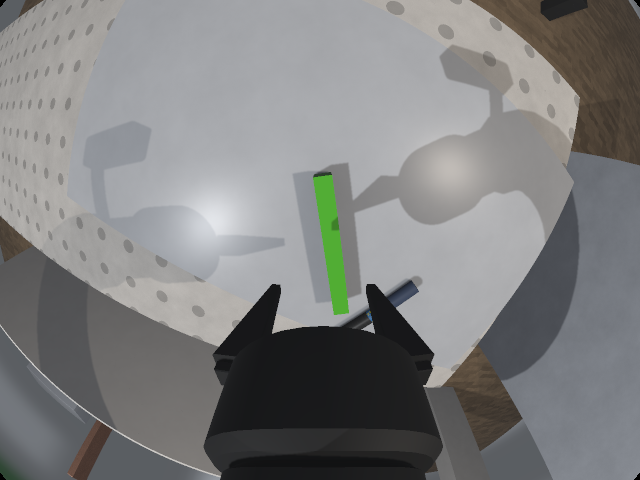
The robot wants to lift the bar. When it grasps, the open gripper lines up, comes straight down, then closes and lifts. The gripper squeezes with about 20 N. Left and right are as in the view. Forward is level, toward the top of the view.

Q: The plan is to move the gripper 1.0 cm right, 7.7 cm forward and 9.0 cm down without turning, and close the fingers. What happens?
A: The fingers miss it, and close on air.

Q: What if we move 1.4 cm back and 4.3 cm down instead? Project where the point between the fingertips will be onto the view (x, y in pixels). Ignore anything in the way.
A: (323, 275)

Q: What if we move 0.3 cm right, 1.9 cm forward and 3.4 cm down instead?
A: (327, 243)

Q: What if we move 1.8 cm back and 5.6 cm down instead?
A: (323, 272)

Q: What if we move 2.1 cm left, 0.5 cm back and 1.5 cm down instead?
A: (293, 282)

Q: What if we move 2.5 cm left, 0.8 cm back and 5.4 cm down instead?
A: (294, 263)

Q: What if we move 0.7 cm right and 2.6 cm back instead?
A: (333, 319)

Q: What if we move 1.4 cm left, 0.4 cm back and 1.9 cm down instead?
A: (304, 279)

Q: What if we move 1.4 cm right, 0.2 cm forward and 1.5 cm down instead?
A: (343, 274)
